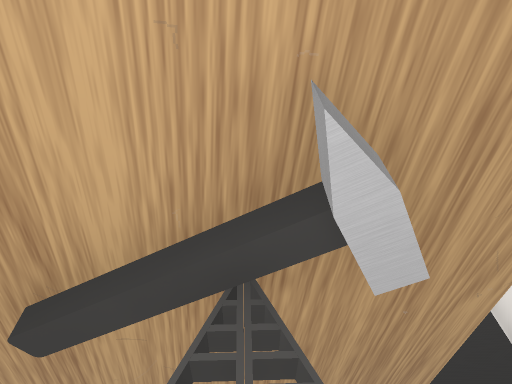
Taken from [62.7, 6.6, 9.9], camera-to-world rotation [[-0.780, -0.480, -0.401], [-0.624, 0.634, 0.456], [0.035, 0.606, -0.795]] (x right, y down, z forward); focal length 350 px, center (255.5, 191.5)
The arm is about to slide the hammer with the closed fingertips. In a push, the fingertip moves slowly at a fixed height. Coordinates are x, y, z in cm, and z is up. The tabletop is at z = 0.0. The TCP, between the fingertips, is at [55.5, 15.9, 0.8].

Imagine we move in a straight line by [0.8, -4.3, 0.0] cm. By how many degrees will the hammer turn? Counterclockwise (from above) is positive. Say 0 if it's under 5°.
-36

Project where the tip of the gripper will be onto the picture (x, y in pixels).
[299, 214]

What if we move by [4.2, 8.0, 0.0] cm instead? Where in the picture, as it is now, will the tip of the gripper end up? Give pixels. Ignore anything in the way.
[67, 340]

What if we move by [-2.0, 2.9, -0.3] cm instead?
[240, 328]
